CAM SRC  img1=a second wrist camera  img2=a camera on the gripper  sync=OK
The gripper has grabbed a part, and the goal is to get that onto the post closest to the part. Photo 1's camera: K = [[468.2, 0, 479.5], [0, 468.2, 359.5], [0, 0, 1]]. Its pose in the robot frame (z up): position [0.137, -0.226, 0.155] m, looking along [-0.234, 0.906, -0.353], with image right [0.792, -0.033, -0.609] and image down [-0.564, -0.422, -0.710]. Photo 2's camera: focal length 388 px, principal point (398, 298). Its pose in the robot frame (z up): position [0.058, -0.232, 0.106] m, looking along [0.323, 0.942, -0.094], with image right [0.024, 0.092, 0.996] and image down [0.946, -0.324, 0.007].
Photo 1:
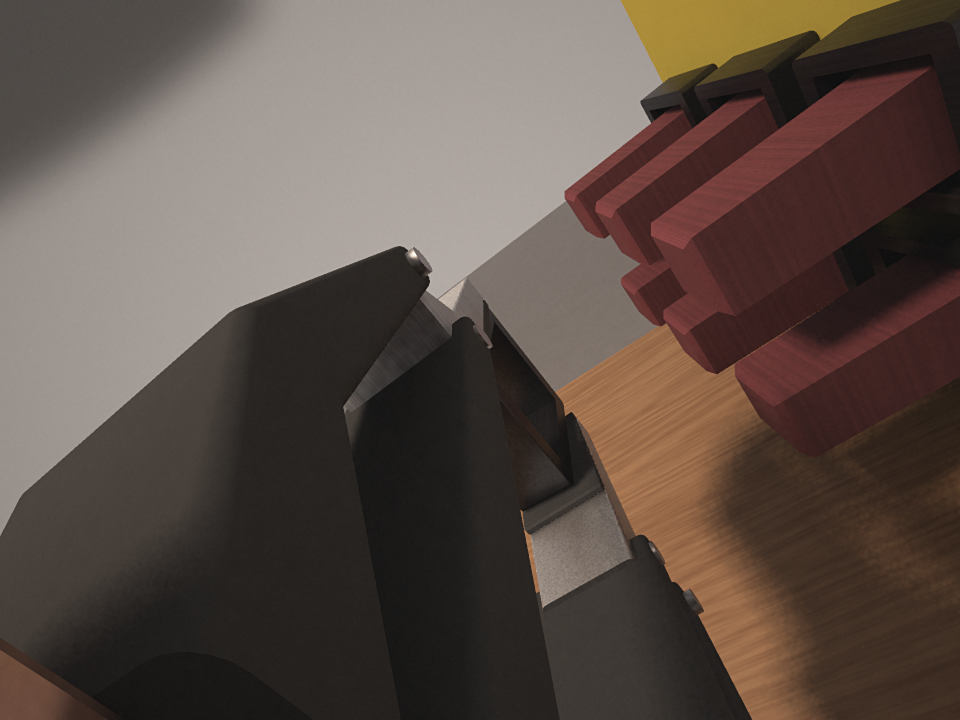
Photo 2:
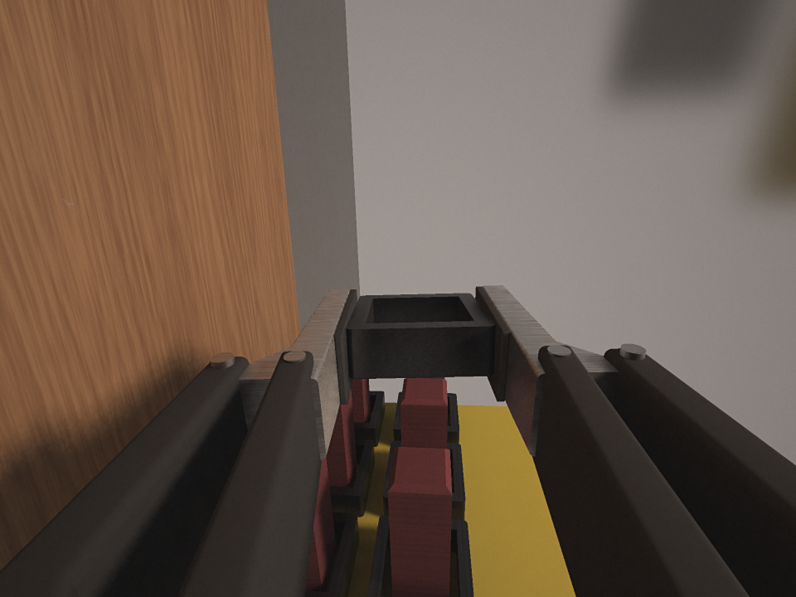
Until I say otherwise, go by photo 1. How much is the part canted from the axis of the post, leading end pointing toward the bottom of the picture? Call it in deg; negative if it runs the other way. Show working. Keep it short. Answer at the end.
Leading end at (525, 385)
10 mm back along its center line: (494, 405)
If it were straight, that would be at (494, 407)
The difference has a component of 1.7 px toward the top of the picture
At about 3.83 px/mm, that's 1.7 / 3.83 = 0.4 mm
Its rear end leans asin(0.4 / 10) = 2° that way, so its leading end points toward the bottom of the picture
Final answer: +2

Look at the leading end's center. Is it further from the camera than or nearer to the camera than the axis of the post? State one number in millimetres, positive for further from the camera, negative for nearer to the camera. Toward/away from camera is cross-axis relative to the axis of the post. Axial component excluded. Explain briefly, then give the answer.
Photo 1: leading end at (525, 385), post at (683, 272)
Photo 2: leading end at (418, 351), post at (420, 464)
Let g be the gap along the axis, d the offset away from photo 1's camera, and s the offset downward in photo 1
s ≈ 0.8 mm
In photo 1 it looks 45.3 mm out along the axis: 0.98 g + 0.22 d = 45.3
In photo 2 it looks 33.3 mm out along the axis: 0.73 g + 0.62 d - 0.28 s = 33.3
Solving: g = 46.3 mm, d = -0.5 mm
Final answer: -0.5

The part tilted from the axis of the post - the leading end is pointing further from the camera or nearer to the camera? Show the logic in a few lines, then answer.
Leading end at (525, 385)
10 mm back along its center line: (494, 405)
If it were straight, that would be at (494, 407)
The difference has a component of 1.0 px further from the camera
At about 0.93 px/mm, that's 1.0 / 0.93 = 1.1 mm
Its rear end leans asin(1.1 / 10) = 6° that way, so its leading end points nearer to the camera
Final answer: nearer

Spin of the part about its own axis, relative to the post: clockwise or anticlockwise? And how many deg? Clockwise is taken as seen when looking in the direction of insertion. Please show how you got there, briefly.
Across its leading end, its midline runs from (477, 326) to (568, 439)
Matched to the post, that would run from (477, 329) to (568, 435)
So it's rolled about 5° anticlockwise
Final answer: anticlockwise, 5 degrees

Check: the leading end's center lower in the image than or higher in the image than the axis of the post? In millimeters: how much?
lower, 0.8 mm

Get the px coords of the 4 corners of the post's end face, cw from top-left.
(651, 235), (683, 249), (718, 311), (683, 290)

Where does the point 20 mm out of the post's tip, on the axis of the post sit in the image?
(611, 322)

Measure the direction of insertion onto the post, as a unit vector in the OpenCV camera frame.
[0.79, -0.57, -0.21]

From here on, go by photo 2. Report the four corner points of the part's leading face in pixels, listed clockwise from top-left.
(362, 333), (469, 330), (495, 376), (347, 379)

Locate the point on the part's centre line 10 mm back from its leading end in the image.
(417, 321)

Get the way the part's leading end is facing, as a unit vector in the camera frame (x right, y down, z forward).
[0.03, 0.97, 0.23]

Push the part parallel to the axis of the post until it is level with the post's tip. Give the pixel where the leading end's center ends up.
(419, 466)

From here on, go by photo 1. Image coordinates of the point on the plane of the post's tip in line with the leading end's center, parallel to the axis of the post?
(685, 274)

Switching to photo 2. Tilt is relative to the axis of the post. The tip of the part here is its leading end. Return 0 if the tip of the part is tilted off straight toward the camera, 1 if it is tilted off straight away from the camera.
0

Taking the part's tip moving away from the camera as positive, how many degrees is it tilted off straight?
-7°
